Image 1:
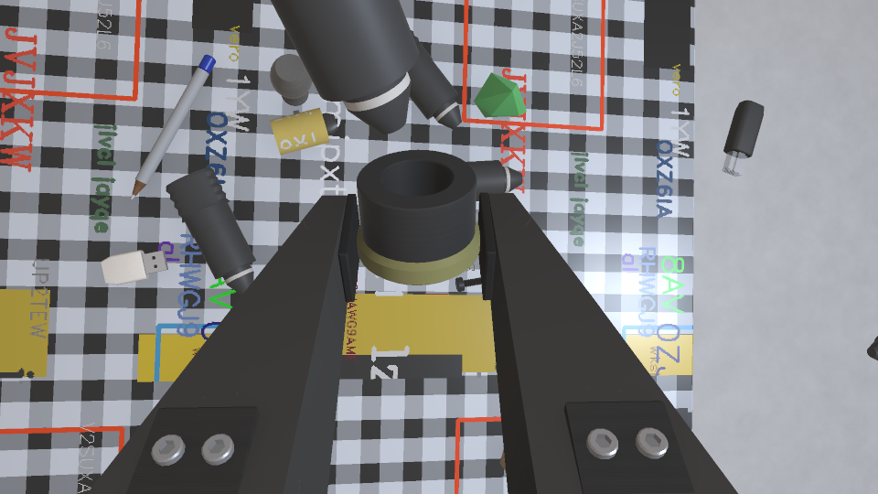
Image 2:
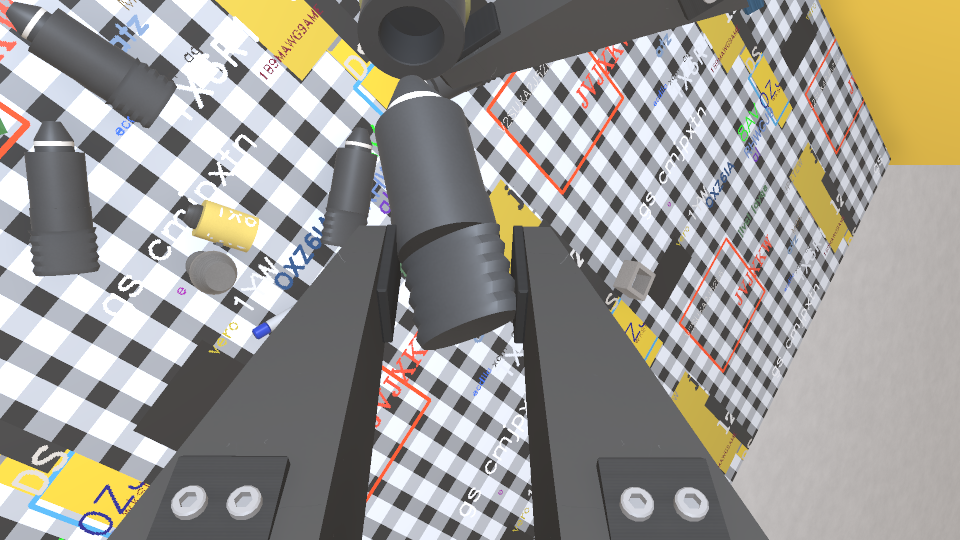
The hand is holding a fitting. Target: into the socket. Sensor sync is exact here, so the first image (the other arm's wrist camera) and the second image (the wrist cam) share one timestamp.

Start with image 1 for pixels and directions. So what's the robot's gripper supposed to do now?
Tilt the fitting's tail end 19.3° right and 2.5° to the far side, pivoting on its tip. Shift the fitting 5.7 mm right and 4.4 mm to the near side. Then slide it straight in.
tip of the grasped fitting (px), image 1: [392, 125]
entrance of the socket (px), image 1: [416, 176]
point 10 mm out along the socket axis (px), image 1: [415, 142]
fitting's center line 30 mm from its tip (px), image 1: [342, 13]
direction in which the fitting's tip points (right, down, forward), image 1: [0.33, 0.72, 0.60]
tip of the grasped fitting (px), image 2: [410, 84]
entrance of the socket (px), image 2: [411, 37]
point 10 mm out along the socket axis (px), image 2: [409, 57]
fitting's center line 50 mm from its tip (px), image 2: [446, 233]
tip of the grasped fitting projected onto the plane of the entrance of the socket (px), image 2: [412, 58]
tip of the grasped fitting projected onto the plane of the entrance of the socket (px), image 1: [394, 169]

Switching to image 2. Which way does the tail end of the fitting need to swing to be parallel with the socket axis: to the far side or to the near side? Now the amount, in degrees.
near side, 12.0°

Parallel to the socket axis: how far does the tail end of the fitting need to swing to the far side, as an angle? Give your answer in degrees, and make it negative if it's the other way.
-12.0
